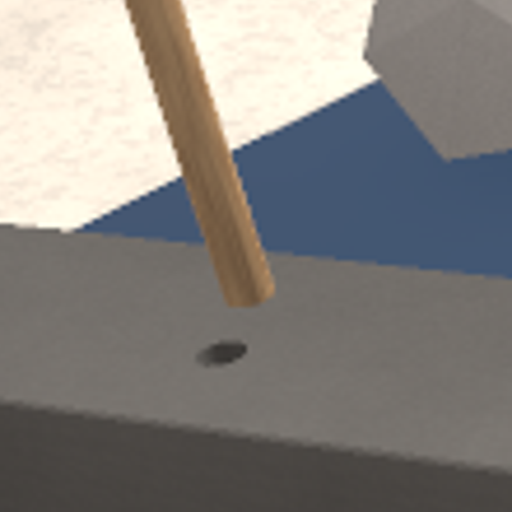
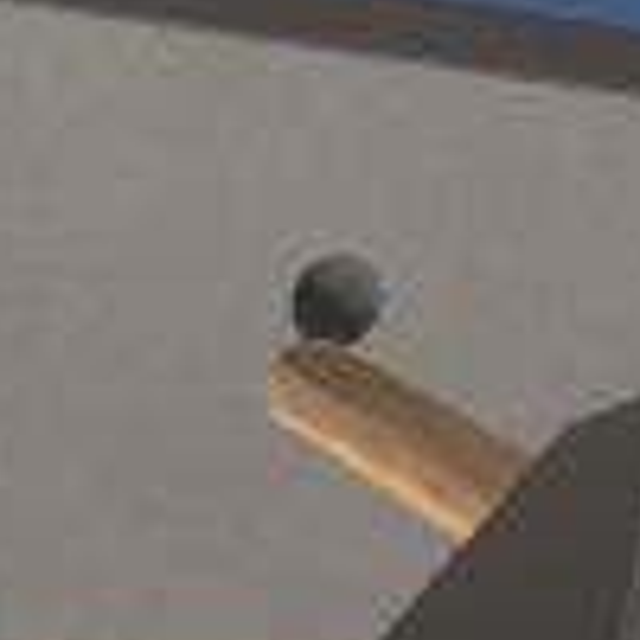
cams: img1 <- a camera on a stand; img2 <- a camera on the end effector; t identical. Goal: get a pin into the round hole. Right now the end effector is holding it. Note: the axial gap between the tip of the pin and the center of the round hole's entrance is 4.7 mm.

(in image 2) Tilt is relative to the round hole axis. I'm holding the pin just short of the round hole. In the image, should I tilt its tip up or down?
Up
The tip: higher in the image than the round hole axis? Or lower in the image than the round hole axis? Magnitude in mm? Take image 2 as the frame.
3 mm lower
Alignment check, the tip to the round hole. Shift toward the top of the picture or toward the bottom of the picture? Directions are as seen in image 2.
up
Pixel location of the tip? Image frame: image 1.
[249, 295]
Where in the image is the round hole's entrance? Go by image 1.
[221, 354]
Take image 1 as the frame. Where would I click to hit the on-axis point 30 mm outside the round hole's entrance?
[130, 48]
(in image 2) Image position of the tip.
[312, 384]
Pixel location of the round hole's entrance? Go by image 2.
[337, 300]
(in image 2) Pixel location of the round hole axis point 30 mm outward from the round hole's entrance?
[591, 484]
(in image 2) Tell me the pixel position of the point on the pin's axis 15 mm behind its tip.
[430, 456]
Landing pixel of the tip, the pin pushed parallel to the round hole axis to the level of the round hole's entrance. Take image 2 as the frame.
[279, 358]
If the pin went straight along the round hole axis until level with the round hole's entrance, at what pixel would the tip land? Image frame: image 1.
[262, 340]
